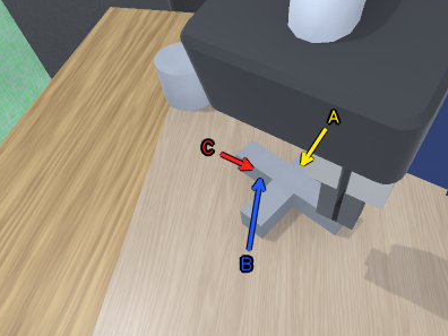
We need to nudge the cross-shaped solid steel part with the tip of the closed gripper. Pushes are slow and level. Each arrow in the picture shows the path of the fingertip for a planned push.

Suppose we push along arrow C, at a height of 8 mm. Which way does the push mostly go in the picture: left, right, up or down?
right

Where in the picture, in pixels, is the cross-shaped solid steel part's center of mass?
(291, 185)

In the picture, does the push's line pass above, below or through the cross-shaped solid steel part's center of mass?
Through it

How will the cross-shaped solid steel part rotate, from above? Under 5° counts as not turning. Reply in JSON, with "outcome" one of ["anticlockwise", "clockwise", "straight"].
{"outcome": "straight"}
